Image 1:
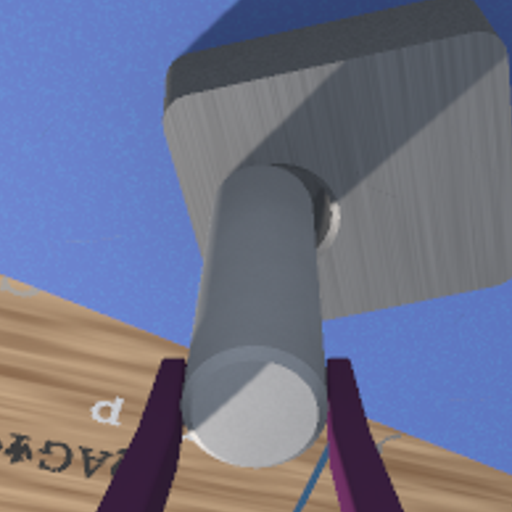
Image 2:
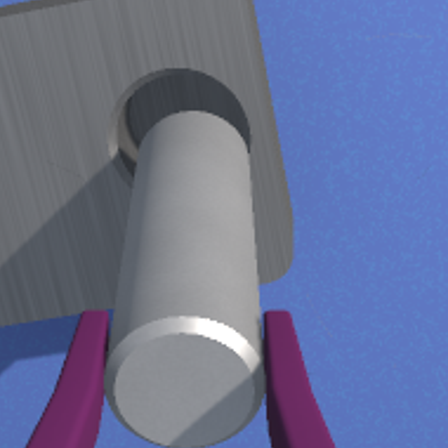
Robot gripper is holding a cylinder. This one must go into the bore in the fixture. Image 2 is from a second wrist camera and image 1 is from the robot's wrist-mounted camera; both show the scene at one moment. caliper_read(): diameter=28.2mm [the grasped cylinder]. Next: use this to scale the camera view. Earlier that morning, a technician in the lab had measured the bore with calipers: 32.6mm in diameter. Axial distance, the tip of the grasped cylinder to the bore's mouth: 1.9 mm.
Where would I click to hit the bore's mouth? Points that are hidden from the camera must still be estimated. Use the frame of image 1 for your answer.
(275, 221)

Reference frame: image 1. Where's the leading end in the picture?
(262, 210)

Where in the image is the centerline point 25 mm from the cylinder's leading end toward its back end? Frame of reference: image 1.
(261, 247)

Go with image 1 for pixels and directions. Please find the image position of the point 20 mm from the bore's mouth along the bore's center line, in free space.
(280, 259)

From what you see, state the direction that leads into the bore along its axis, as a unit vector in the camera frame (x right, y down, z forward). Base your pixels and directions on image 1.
[-0.07, -0.59, 0.81]

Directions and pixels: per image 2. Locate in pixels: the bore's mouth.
(178, 139)

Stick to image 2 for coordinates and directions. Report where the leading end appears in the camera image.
(193, 160)

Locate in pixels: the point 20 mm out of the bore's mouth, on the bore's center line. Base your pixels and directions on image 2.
(170, 161)

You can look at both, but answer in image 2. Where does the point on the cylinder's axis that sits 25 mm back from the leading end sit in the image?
(191, 203)

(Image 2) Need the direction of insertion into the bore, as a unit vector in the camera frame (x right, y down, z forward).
[0.07, -0.36, 0.93]

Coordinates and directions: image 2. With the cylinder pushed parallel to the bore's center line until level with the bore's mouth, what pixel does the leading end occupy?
(193, 158)

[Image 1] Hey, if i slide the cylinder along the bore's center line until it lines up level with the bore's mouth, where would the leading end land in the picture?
(262, 206)

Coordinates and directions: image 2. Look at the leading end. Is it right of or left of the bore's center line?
right

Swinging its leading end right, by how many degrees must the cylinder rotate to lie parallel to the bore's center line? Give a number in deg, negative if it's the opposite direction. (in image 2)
6

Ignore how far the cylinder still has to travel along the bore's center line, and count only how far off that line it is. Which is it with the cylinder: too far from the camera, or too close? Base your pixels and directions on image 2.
Too far from the camera, 3.4 mm.

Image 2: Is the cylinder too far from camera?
Yes

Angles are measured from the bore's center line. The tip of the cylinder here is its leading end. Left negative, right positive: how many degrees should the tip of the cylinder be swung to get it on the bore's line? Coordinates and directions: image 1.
-3°

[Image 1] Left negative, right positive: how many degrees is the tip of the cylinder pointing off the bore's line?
3°

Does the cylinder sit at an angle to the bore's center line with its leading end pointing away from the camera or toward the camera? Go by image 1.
away

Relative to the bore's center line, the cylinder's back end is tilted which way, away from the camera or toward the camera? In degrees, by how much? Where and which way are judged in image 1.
toward, 8°
